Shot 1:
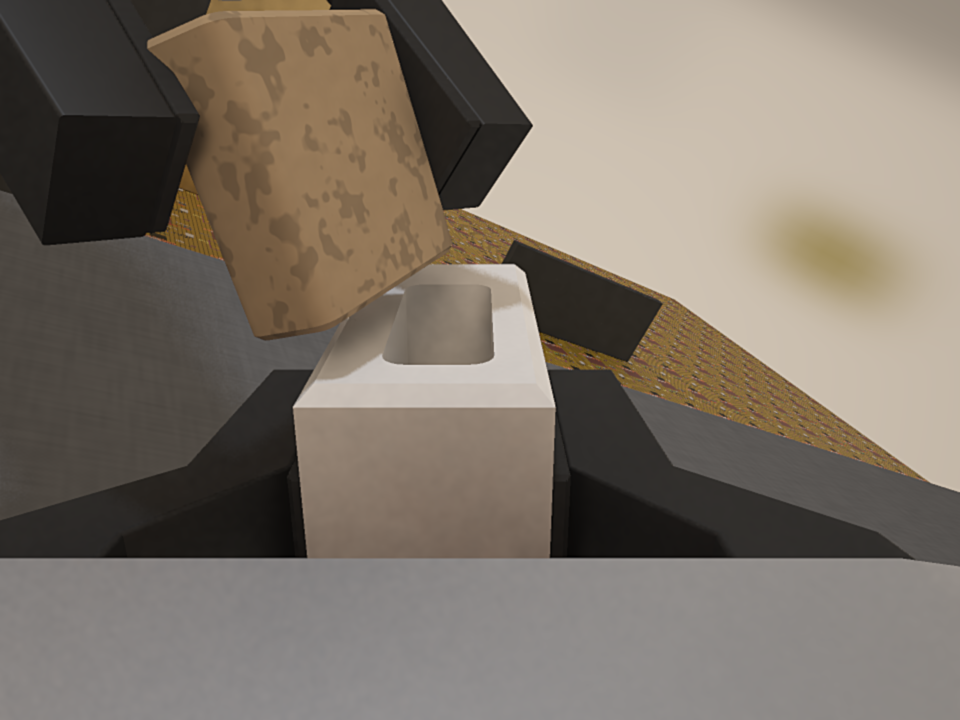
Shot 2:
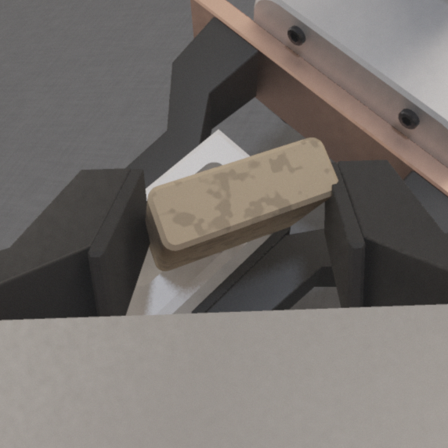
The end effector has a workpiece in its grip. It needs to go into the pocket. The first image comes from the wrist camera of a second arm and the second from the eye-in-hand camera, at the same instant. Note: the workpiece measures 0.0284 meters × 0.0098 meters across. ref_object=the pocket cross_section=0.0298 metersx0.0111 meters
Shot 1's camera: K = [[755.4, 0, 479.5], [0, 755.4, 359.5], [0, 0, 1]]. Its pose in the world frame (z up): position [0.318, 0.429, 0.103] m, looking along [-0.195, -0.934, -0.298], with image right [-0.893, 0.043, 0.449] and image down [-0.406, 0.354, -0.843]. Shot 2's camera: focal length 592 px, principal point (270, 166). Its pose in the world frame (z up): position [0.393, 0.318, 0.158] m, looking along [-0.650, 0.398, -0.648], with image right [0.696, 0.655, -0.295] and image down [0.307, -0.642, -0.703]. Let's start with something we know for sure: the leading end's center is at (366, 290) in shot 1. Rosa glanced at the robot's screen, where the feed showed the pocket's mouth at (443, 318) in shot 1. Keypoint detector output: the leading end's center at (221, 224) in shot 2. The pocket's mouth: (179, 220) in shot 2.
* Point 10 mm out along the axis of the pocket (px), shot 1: (442, 231)
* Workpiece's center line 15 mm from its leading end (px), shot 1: (319, 151)
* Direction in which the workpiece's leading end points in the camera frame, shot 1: [0.27, 0.91, 0.30]
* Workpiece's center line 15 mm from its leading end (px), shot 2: (234, 207)
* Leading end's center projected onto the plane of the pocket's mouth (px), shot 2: (222, 233)
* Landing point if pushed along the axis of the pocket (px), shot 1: (368, 329)
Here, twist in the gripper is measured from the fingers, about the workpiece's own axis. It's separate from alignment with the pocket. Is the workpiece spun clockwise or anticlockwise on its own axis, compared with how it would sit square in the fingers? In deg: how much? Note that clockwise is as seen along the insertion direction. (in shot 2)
20 degrees anticlockwise
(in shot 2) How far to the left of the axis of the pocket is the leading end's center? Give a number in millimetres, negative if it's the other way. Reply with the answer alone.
-8.0
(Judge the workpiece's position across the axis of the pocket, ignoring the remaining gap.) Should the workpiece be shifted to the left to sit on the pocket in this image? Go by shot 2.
Yes
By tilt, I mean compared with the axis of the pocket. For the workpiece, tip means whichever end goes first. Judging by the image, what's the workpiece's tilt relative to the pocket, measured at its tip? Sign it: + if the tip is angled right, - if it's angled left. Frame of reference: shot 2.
-8°
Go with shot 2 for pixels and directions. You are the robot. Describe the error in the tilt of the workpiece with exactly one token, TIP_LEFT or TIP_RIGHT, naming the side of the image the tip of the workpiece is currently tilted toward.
TIP_LEFT
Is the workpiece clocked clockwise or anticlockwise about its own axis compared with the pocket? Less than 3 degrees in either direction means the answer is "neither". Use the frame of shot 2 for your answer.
Clockwise
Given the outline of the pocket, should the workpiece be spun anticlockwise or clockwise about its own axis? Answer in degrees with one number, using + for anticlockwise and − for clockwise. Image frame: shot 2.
23
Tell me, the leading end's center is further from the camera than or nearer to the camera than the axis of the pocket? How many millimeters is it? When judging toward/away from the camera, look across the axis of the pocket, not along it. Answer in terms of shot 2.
4.1 mm nearer
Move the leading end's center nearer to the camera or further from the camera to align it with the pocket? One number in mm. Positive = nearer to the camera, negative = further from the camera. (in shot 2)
-4.1
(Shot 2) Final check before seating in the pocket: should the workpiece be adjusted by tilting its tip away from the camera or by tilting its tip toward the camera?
It should be adjusted by tilting its tip 14° toward the camera.
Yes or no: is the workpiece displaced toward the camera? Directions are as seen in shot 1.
Yes
